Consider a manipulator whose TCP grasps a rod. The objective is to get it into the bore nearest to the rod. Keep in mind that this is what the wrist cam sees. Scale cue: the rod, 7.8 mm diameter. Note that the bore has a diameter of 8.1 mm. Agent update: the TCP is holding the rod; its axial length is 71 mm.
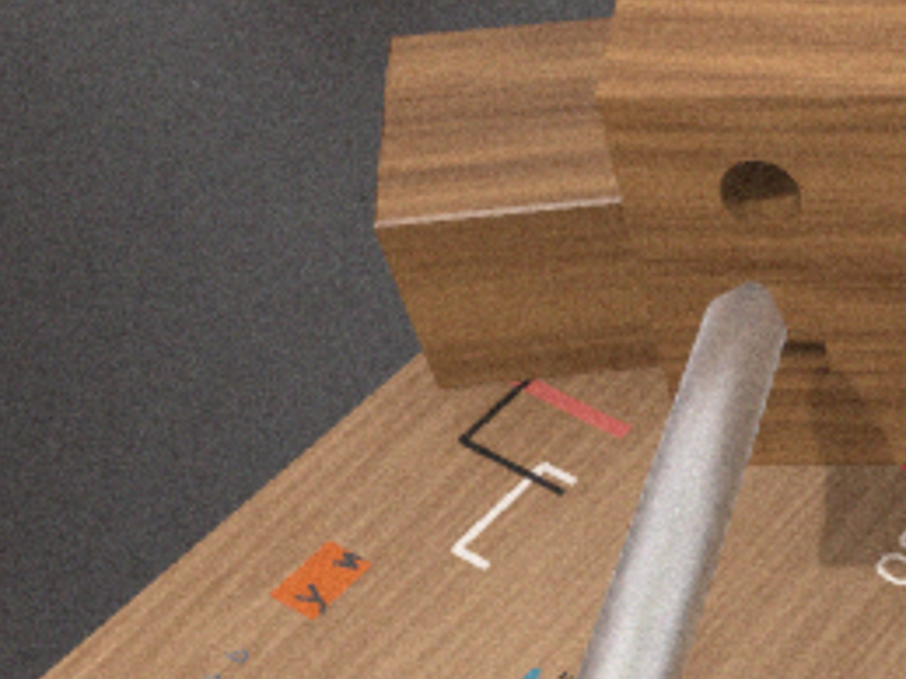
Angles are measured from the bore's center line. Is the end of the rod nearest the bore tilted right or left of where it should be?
right

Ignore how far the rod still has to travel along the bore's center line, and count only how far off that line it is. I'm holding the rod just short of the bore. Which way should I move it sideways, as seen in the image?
Left.

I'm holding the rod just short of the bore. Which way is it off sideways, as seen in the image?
Right.

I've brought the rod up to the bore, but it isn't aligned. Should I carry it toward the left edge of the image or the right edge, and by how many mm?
The left edge, 1 mm

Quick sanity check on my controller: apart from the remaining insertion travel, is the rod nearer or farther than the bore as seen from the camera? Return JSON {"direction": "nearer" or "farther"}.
{"direction": "farther"}

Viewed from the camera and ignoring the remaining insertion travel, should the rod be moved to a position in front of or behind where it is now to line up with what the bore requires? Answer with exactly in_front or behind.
in_front

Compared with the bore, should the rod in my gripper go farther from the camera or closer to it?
It should go closer to the camera.

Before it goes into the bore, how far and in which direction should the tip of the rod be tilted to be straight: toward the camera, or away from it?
5° toward the camera

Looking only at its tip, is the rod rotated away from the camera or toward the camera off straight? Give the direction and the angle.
Away from the camera, 5°

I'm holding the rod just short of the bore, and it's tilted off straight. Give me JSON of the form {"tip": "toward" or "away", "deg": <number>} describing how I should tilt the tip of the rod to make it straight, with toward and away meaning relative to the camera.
{"tip": "toward", "deg": 5}
